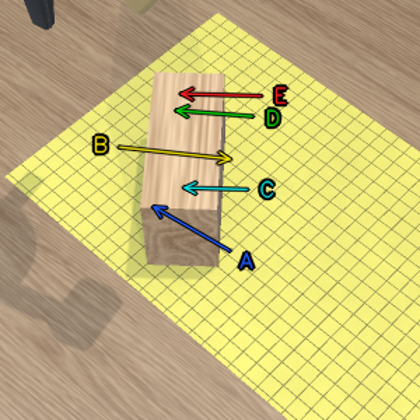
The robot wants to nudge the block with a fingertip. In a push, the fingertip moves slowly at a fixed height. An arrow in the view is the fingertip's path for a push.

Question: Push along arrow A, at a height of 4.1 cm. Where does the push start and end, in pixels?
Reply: From (229, 250) to (153, 206)

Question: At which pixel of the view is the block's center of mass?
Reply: (186, 168)

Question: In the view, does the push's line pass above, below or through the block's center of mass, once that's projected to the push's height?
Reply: Below it

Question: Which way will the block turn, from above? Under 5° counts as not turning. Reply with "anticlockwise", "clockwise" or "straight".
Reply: clockwise
